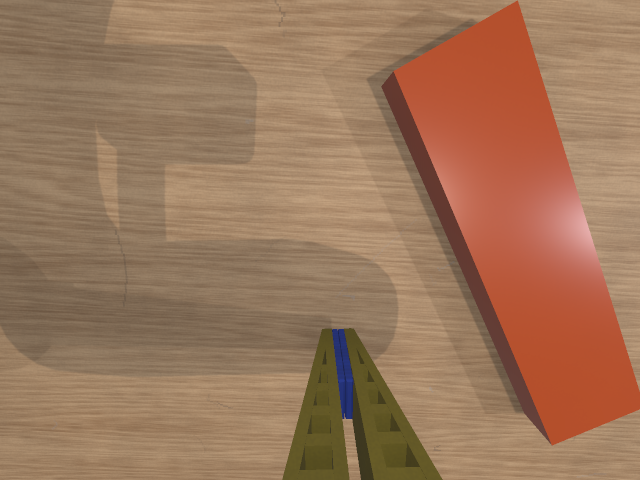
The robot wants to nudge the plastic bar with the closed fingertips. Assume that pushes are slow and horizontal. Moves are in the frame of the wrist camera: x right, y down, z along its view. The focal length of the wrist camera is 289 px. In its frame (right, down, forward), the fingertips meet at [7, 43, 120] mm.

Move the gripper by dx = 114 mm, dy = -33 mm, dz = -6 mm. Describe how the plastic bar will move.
It slides, and turns counterclockwise by about 40° (seen from above).

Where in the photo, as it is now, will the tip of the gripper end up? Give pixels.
[627, 265]

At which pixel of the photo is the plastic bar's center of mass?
[521, 257]
